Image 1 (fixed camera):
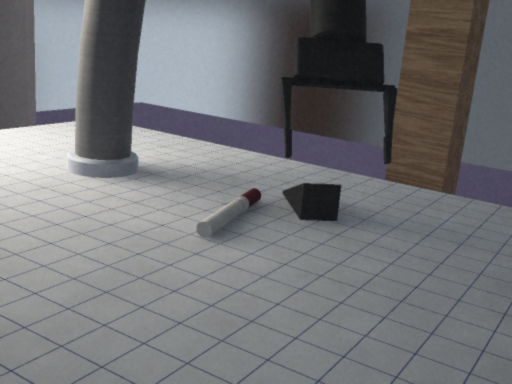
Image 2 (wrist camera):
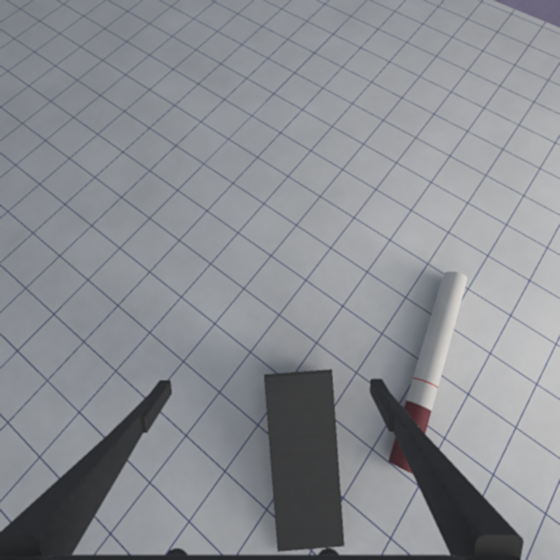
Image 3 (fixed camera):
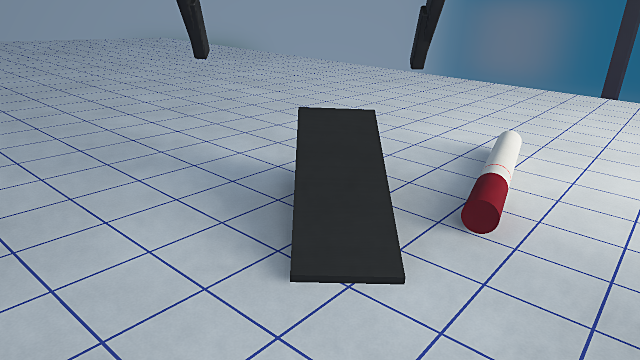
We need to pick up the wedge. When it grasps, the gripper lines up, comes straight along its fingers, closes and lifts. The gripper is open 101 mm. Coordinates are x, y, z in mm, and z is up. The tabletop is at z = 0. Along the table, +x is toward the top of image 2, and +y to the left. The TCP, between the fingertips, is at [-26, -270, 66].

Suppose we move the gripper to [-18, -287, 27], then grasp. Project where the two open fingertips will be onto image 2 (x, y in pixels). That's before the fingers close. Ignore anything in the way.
[220, 373] and [378, 372]

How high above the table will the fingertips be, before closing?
27 mm

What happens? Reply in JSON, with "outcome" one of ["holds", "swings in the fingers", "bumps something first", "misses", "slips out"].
{"outcome": "holds"}
